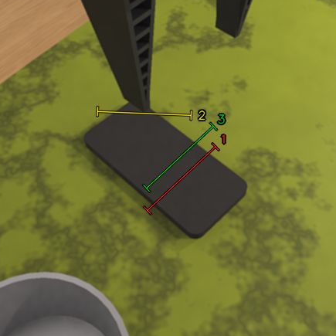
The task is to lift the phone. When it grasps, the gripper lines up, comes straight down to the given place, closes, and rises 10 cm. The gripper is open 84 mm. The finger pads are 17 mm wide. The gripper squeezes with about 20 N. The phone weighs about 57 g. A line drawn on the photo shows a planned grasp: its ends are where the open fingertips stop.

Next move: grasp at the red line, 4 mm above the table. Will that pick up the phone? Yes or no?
Yes
